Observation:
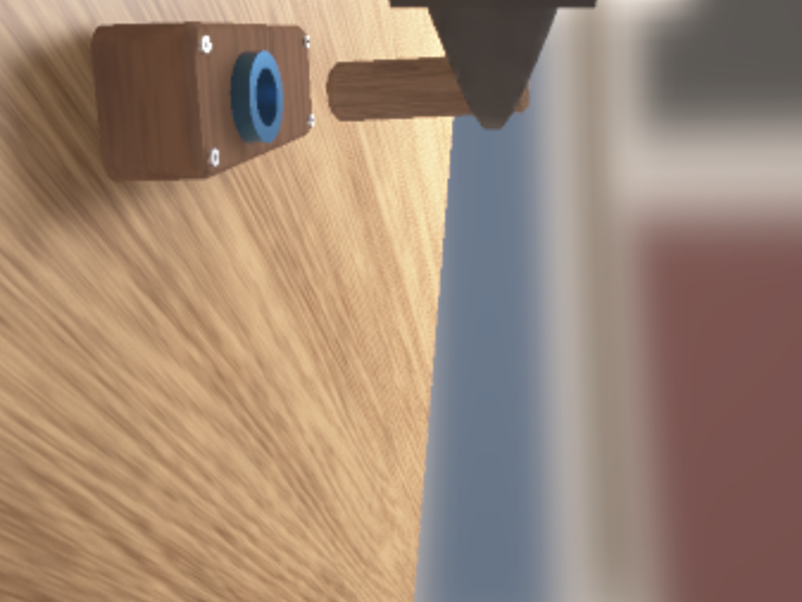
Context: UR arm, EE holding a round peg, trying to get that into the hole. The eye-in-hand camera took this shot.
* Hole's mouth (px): (267, 97)
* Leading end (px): (332, 92)
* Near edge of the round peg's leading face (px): (326, 92)
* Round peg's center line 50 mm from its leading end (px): (527, 82)
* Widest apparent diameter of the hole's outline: 59 px
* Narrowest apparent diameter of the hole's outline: 21 px
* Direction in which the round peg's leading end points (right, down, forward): [-1.00, 0.05, 0.07]
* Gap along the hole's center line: 2.19 cm
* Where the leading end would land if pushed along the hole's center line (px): (249, 94)

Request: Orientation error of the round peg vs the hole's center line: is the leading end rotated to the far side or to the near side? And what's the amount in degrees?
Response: 0°

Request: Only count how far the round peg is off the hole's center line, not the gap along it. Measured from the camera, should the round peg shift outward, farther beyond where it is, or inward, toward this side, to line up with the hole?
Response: Outward

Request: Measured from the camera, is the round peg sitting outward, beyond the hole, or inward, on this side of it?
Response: Inward

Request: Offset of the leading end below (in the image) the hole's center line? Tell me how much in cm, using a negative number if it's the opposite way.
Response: -0.08
